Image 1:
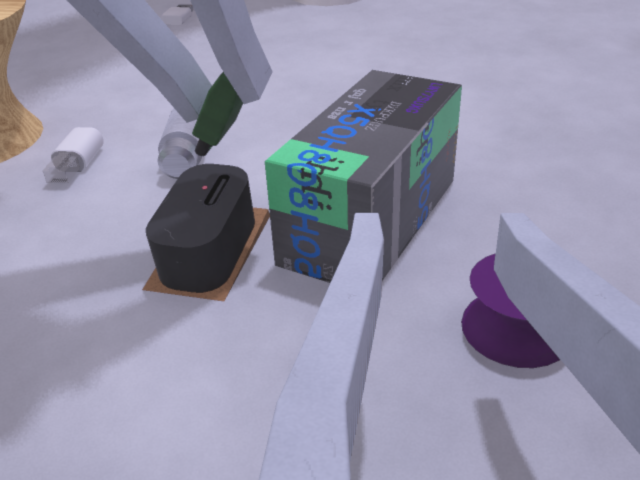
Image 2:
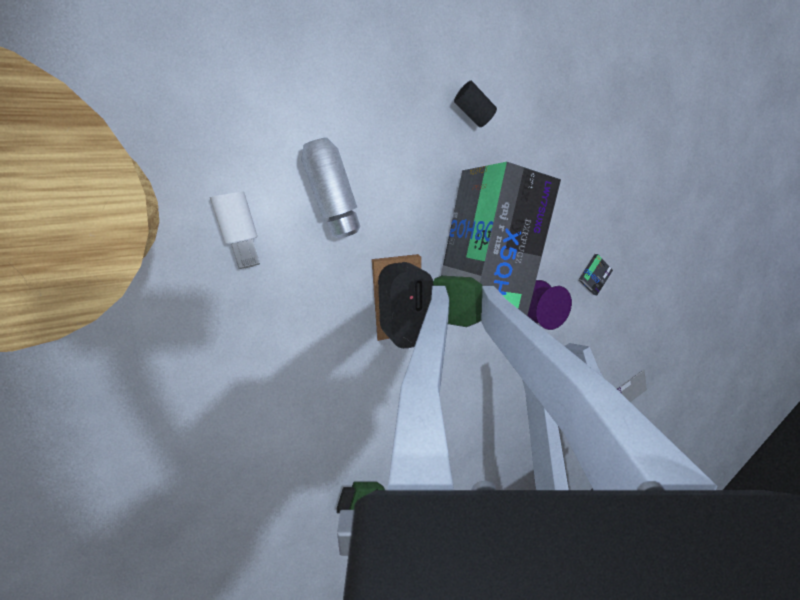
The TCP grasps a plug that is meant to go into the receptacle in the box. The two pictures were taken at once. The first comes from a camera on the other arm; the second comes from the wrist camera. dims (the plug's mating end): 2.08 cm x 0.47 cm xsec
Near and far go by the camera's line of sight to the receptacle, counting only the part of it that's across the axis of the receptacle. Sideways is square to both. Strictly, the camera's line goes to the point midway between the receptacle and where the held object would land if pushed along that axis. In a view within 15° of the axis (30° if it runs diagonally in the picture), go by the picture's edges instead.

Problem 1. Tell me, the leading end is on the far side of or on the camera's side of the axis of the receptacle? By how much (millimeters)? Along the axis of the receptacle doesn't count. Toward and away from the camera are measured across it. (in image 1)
5.9 mm to the far side
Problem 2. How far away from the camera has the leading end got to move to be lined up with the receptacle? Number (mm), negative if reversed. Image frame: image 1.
-5.9
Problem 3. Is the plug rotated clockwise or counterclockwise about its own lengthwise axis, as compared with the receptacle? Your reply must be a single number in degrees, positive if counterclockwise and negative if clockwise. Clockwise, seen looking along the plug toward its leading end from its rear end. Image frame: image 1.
0
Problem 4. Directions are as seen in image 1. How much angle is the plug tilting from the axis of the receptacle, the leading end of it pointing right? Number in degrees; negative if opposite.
-27
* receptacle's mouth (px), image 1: (217, 189)
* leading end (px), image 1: (207, 143)
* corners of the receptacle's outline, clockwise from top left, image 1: (220, 174), (231, 175), (214, 205), (202, 204)
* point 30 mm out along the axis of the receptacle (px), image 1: (204, 125)
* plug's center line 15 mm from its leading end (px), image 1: (220, 113)
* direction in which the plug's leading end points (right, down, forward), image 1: [-0.42, 0.69, 0.59]
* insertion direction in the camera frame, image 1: [0.06, 0.75, 0.65]
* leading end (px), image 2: (427, 297)
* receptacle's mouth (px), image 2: (418, 296)
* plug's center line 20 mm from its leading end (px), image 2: (456, 301)
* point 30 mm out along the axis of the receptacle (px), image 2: (441, 311)
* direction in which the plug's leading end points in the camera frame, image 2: [-0.76, -0.10, 0.65]
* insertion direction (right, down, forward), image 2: [-0.38, -0.30, 0.87]
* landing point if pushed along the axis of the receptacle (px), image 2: (414, 289)
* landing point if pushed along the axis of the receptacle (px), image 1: (215, 181)
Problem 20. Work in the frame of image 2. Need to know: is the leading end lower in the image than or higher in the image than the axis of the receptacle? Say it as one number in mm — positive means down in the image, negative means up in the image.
-2.3
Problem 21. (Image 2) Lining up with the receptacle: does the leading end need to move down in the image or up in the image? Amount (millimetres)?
2.3 mm down
